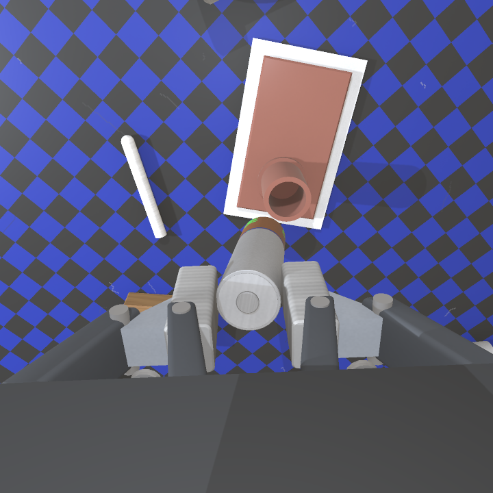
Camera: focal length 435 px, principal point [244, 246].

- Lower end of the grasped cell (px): [263, 237]
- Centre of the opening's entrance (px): [287, 199]
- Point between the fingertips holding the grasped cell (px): [249, 284]
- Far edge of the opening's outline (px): [290, 216]
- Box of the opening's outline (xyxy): [268, 181, 306, 217]
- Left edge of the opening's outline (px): [269, 203]
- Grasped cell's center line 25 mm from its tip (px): [258, 256]
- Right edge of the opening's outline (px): [305, 195]
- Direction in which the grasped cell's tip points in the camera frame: [0.11, -0.29, 0.95]
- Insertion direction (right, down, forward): [-0.01, -0.44, 0.90]
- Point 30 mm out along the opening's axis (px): [294, 222]
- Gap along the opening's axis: 43.7 mm
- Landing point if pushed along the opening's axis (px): [259, 201]
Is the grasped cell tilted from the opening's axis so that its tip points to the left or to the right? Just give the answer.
Right
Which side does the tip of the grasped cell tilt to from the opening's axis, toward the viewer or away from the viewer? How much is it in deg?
10° away
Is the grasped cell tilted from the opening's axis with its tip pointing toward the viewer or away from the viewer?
Away
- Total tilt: 11°
